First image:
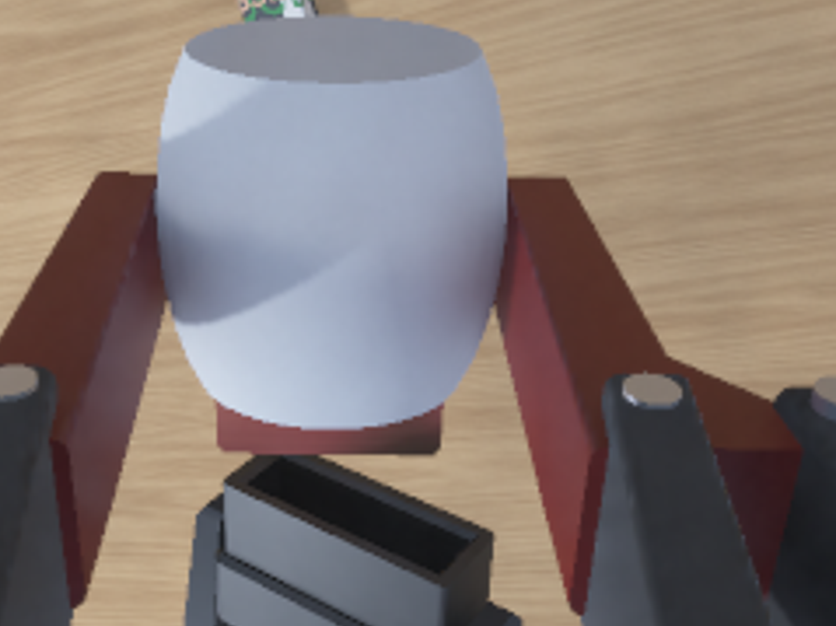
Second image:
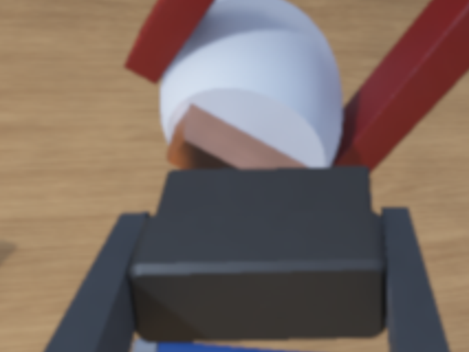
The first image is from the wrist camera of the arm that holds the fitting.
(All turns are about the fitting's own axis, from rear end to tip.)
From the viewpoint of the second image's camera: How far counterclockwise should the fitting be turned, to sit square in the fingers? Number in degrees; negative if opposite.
0.0
